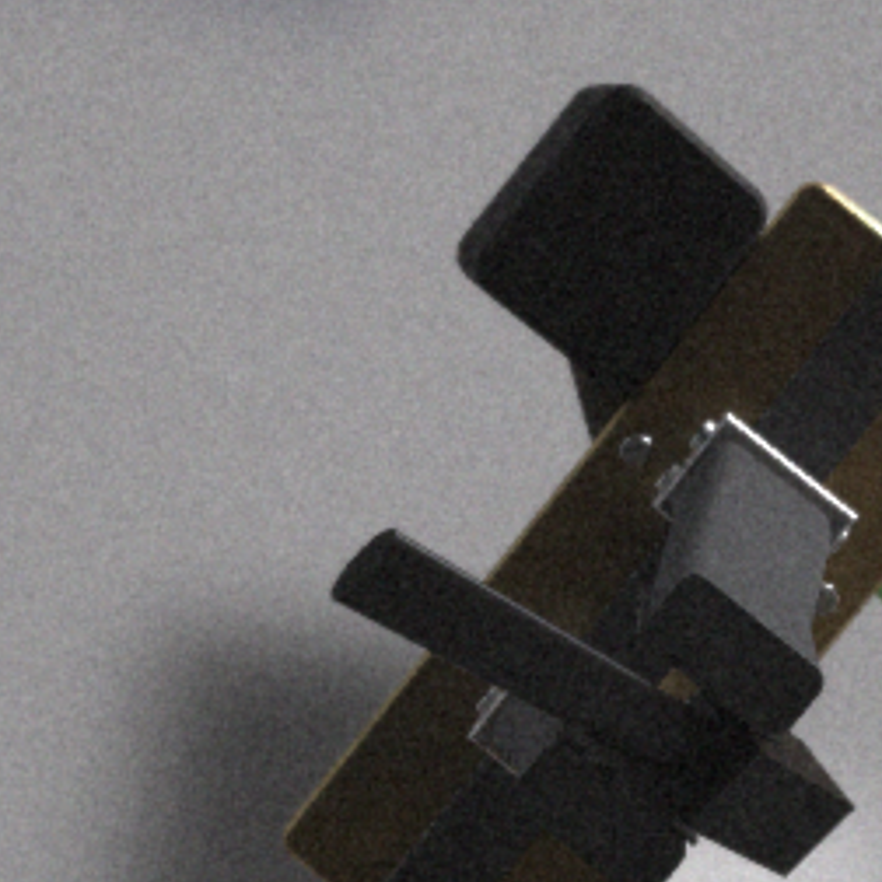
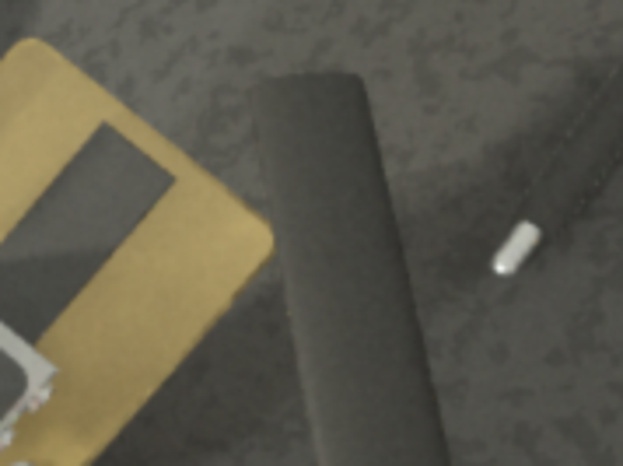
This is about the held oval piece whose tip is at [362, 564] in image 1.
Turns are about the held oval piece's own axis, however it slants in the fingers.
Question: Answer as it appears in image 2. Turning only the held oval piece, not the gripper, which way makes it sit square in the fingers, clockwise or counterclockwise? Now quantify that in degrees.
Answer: clockwise, 7°

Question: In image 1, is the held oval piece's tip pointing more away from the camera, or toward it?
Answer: toward

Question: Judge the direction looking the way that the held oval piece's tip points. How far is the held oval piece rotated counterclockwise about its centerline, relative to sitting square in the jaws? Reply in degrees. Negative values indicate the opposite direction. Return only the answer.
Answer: 7

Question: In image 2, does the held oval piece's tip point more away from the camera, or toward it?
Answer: away
